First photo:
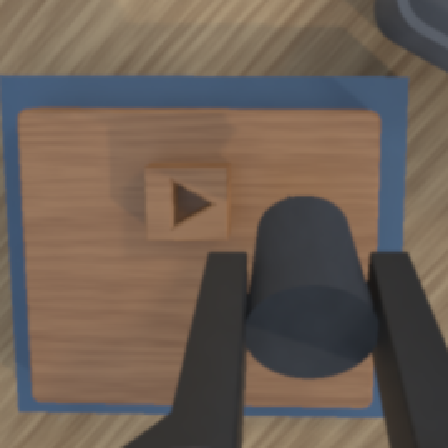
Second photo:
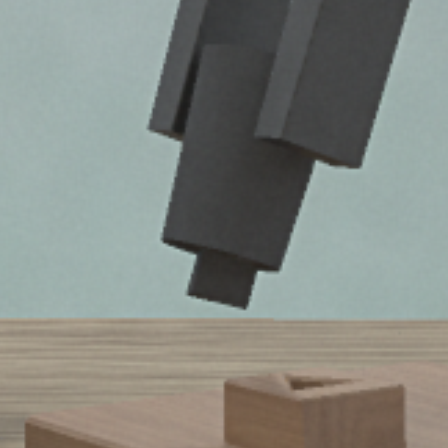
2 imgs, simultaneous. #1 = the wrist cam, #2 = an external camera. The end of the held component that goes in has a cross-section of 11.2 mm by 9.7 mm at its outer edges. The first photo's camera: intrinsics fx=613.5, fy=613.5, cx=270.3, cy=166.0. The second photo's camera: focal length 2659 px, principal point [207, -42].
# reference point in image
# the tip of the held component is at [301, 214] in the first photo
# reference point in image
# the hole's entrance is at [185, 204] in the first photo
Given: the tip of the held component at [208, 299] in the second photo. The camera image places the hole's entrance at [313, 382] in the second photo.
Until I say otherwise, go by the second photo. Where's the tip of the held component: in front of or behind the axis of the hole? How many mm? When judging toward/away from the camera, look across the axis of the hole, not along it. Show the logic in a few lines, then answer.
The second photo: leading end at [208, 299], hole at [313, 382]
The first photo: leading end at [301, 214], hole at [185, 204]
Let g be the gap along the axis, d the offset away from the second photo's camera, and s the offset to the right in the second photo
s ≈ -16.0 mm
In the second photo it looks 13.2 mm out along the axis: 0.98 g + 0.18 d = 13.2
In the first photo it looks 22.6 mm across the axis (right is positive): 1.0 d + 0.08 s = 22.6
Solving: g = 9.1 mm, d = 23.9 mm
Final answer: behind, 23.9 mm
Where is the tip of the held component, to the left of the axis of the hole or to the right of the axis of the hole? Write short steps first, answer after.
Leading end at [208, 299], hole at [313, 382]
Gap along the axis ≈ 9.2 mm
Pushed straight in, it lands at [209, 356]
Its miss has a component of 103.6 px to the left
Scale that way ≈ 6.46 px/mm
Offset = 103.6 / 6.46 = 16.0 mm
Final answer: left
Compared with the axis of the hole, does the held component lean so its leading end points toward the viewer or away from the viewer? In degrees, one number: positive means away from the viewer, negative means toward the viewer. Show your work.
If it were straight, the held component would be seen about 82° from end-on
It's seen about 94° from end-on
Its back end leans 94 - 82 = 12° away from the viewer, so its leading end points toward the viewer
Final answer: -12
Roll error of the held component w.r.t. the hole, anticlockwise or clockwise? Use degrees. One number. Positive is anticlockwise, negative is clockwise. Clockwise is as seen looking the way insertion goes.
1
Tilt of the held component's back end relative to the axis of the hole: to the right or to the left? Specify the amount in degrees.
right, 16 degrees
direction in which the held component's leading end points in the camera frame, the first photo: [0.00, -0.48, 0.88]
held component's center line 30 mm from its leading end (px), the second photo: [257, 119]
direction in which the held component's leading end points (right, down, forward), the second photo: [-0.27, 0.94, -0.20]
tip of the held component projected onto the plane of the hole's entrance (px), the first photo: [300, 206]
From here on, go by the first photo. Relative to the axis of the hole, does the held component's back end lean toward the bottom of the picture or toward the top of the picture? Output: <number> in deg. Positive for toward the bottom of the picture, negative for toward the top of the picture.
21
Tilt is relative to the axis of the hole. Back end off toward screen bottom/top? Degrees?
Toward screen bottom, 21°
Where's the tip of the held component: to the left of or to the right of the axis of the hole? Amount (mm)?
right, 28.8 mm
